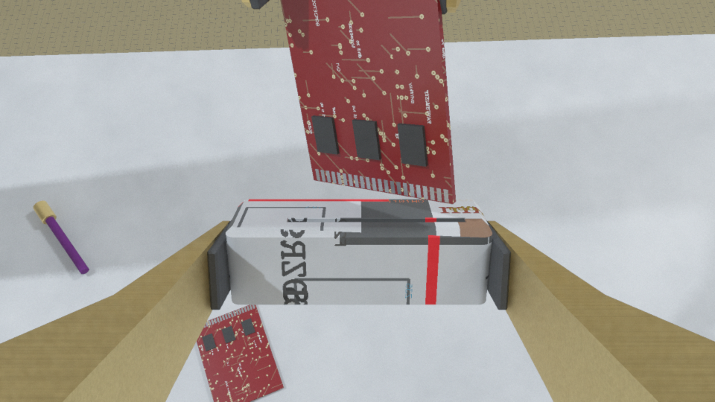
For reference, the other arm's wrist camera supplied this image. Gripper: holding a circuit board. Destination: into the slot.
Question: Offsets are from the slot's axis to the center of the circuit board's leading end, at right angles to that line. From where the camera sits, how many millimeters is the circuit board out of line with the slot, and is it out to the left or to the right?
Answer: 0.7 mm, to the right

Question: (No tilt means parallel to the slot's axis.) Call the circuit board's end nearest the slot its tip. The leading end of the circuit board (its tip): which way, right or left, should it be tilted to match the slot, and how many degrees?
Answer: Left, 8°

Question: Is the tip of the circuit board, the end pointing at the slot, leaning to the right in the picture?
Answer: Yes

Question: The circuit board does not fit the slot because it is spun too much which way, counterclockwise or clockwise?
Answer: clockwise

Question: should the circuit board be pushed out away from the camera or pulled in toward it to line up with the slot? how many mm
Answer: pulled in toward the camera, 8.2 mm

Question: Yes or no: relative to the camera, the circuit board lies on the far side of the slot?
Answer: Yes

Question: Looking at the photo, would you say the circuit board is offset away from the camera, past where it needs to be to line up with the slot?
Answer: Yes

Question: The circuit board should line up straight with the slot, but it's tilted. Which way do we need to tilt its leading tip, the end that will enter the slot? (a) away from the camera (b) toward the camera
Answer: b

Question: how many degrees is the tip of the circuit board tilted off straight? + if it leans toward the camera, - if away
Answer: -4°
